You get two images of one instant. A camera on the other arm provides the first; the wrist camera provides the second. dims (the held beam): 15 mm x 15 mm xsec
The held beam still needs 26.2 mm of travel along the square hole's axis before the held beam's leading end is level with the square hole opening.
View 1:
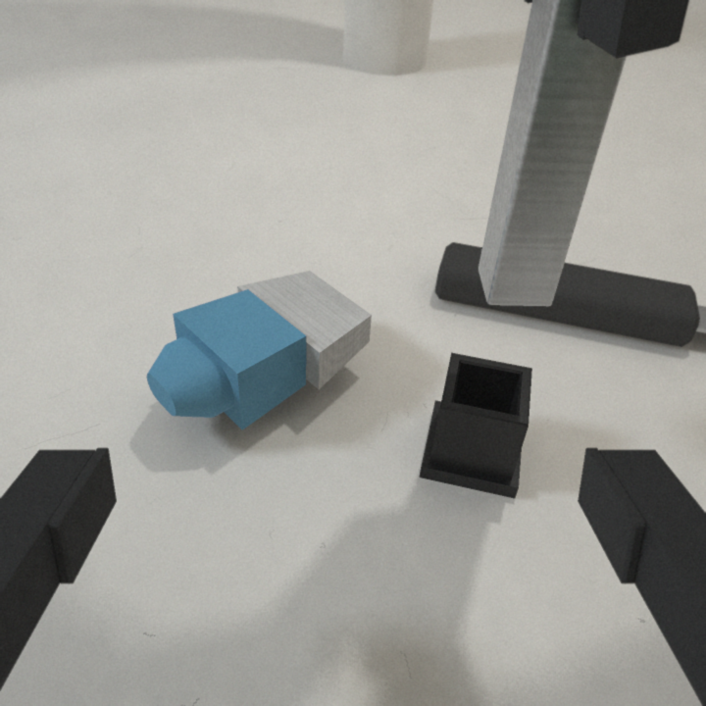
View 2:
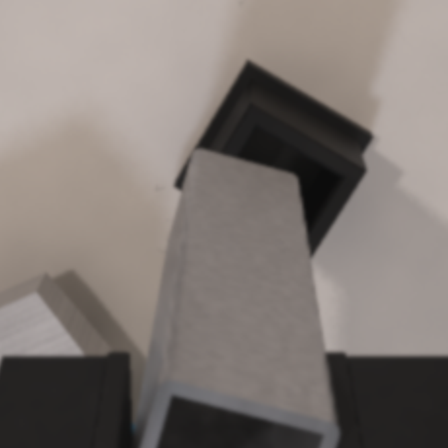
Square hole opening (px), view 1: (488, 386)
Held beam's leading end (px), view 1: (513, 285)
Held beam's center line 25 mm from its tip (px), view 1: (537, 190)
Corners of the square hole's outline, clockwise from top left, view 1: (461, 361), (520, 372), (516, 413), (454, 401)
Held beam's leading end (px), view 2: (232, 212)
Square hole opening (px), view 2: (274, 194)
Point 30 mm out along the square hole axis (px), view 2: (276, 252)
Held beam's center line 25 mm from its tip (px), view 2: (231, 272)
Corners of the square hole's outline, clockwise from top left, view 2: (257, 129), (341, 177), (290, 257), (207, 210)
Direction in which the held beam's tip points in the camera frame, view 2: [0.01, -0.25, 0.97]
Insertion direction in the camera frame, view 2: [0.02, -0.24, 0.97]
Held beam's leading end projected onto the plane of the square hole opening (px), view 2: (235, 166)
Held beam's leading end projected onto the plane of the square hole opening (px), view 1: (493, 367)
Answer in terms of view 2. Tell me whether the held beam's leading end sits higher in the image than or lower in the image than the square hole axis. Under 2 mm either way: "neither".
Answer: Higher
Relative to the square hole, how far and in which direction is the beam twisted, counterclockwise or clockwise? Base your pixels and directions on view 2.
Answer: It's twisted 15° counterclockwise.
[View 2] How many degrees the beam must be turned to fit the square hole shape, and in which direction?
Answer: 15° clockwise
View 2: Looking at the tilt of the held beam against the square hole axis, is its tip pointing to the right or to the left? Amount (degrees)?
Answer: 1° left
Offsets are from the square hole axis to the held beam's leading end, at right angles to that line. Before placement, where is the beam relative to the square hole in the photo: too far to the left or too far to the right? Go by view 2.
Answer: It's too far to the left.
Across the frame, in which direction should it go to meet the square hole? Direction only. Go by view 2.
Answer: right
